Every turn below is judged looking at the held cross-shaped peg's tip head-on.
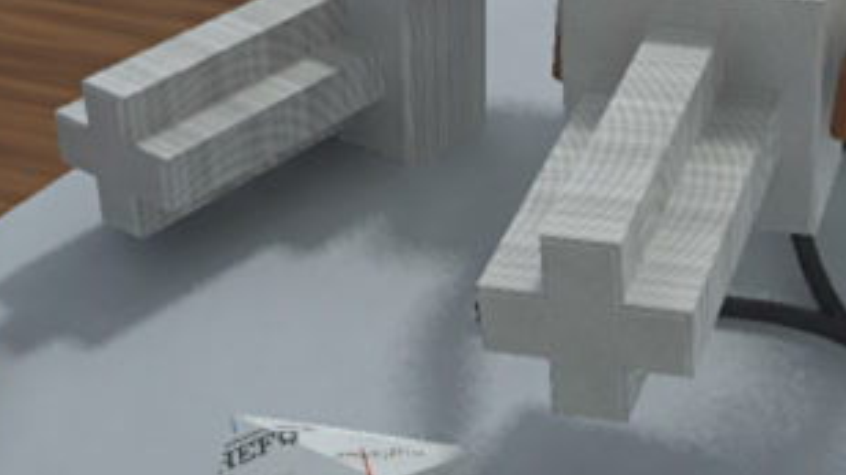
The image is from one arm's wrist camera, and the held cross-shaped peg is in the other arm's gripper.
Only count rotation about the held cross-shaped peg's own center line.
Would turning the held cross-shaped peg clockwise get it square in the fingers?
yes
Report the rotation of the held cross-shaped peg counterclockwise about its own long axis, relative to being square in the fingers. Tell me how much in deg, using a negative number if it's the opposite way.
7.1
